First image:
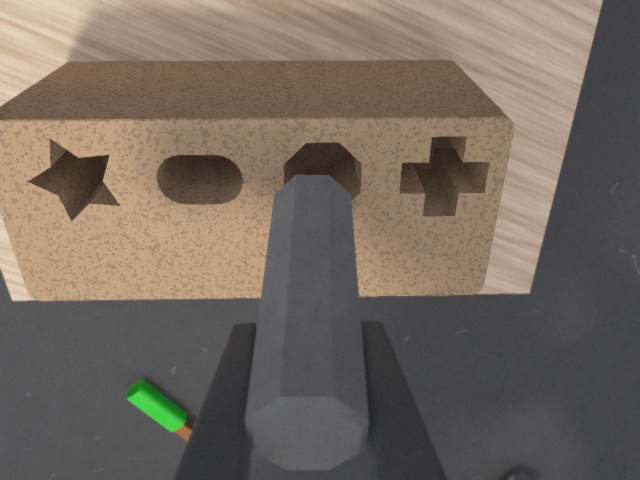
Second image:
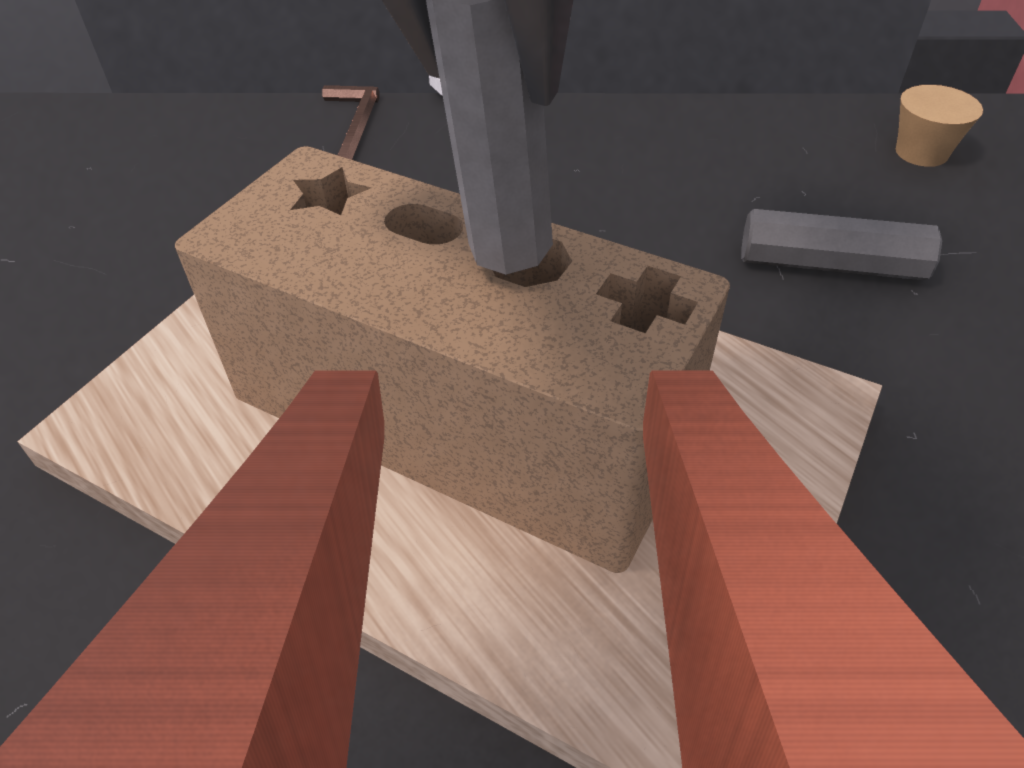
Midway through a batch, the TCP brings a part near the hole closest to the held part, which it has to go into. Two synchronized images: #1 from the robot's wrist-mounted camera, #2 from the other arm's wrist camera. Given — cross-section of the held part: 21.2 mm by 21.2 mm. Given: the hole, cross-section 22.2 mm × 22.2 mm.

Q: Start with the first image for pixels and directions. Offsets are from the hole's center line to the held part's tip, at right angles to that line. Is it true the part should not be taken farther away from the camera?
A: Yes
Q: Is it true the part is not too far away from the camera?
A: No
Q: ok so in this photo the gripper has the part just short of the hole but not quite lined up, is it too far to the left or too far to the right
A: too far to the left
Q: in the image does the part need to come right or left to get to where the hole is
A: right
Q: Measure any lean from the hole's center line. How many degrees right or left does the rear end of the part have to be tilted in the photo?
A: 2° right.
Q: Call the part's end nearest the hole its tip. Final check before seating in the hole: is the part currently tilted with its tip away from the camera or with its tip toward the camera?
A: It is tilted with its tip 6° toward the camera.
